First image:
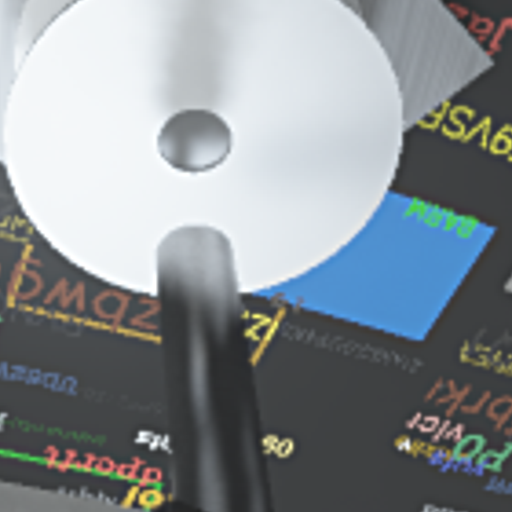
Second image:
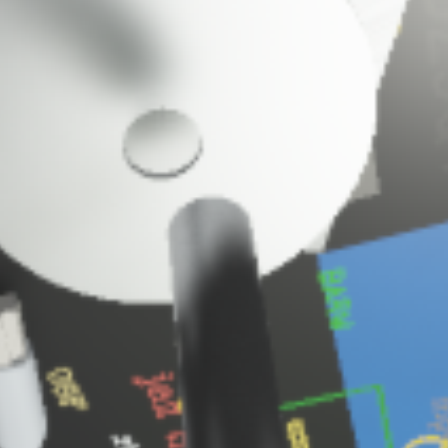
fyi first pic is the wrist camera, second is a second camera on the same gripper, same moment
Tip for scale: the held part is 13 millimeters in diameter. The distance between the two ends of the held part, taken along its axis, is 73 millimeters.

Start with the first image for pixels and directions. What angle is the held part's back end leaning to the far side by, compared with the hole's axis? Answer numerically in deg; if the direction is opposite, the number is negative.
0.0
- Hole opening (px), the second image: x=162, y=145
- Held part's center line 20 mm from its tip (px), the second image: x=220, y=318
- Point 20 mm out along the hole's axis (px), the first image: x=203, y=202
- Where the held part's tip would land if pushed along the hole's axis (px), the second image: x=198, y=134
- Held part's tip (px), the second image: x=209, y=232
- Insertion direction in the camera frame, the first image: [-0.02, -0.77, 0.64]
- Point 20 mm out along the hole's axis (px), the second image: x=168, y=216
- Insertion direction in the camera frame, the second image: [-0.02, -0.77, 0.64]
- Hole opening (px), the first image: x=195, y=141

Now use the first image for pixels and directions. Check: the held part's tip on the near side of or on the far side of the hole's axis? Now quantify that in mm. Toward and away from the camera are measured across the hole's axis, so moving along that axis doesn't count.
5.7 mm to the far side

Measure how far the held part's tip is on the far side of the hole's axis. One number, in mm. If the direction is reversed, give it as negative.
+5.7
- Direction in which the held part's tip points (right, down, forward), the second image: [-0.02, -0.77, 0.64]
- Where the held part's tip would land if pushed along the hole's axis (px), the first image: x=183, y=169
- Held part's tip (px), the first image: x=194, y=256

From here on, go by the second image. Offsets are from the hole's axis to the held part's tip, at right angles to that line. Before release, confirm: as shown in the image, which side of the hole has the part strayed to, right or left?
Right

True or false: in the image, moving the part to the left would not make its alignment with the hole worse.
True
